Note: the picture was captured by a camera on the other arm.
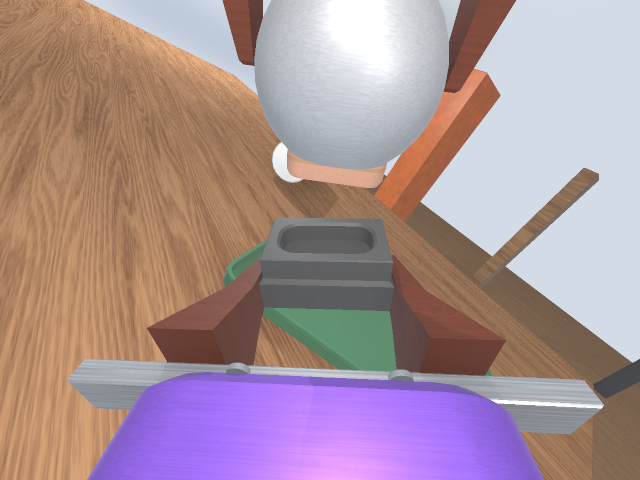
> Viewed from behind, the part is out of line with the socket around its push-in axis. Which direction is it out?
Clockwise

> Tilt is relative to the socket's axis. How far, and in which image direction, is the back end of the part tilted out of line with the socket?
8° to the right

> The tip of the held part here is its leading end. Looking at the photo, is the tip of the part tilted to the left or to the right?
To the left.

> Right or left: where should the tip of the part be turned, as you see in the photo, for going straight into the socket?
right

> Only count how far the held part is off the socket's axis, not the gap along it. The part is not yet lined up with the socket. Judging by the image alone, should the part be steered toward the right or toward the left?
Toward the left

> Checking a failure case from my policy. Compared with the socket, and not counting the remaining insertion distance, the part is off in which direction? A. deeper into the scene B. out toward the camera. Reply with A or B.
A
